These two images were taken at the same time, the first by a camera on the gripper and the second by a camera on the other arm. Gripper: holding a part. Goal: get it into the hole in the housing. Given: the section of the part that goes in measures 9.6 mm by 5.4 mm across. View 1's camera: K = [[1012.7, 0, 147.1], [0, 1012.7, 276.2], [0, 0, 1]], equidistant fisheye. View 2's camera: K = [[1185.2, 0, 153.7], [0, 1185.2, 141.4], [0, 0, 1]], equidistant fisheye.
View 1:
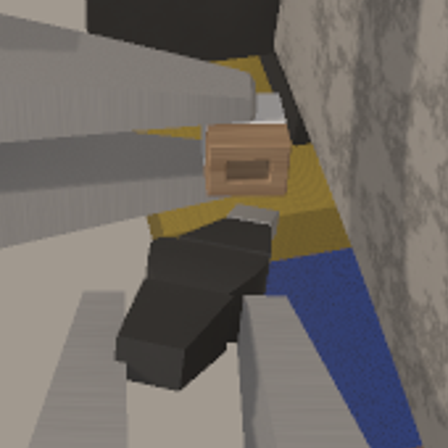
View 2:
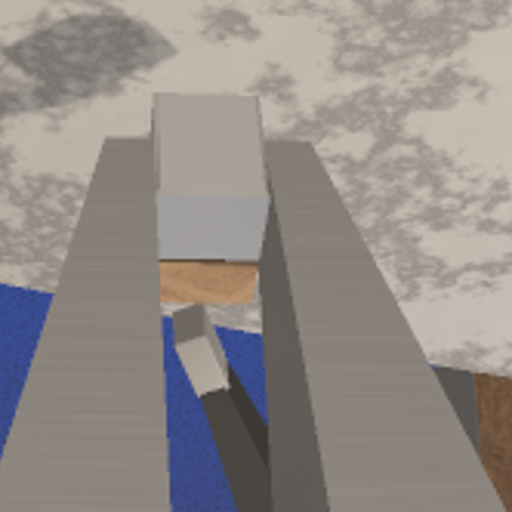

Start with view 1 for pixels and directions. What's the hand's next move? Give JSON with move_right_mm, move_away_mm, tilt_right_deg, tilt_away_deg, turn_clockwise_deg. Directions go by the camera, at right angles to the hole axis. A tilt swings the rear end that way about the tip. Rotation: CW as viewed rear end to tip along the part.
{"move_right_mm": -0.1, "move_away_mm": 0.0, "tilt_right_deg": 12, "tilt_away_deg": 27, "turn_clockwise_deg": -3}

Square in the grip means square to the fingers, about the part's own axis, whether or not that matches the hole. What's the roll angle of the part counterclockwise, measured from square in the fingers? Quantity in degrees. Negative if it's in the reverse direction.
-3.8
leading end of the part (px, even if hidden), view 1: [256, 218]
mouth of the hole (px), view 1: [248, 172]
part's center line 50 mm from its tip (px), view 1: [206, 285]
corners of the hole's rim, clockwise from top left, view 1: [227, 161], [271, 161], [269, 182], [226, 182]
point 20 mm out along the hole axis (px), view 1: [257, 225]
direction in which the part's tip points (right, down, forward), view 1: [0.28, -0.29, 0.92]
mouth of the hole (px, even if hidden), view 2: [196, 253]
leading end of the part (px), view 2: [188, 323]
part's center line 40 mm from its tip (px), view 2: [264, 490]
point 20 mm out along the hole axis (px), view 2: [187, 331]
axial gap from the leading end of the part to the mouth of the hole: 17.7 mm
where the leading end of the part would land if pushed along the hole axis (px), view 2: [196, 252]
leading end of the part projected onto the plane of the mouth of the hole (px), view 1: [249, 172]

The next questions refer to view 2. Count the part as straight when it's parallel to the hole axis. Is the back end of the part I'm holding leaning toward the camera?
Yes.
